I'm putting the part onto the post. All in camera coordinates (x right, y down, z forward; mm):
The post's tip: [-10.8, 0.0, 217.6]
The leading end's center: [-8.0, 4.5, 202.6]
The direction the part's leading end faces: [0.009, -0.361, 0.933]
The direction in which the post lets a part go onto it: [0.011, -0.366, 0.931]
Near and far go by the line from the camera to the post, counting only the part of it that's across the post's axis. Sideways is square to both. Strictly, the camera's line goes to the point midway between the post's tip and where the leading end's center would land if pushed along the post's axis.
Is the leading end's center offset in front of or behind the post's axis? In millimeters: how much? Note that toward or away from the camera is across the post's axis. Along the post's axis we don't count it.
In front, 1.7 mm
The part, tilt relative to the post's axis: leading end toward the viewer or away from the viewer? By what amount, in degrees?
0 degrees
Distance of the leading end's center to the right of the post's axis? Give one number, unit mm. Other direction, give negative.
2.8
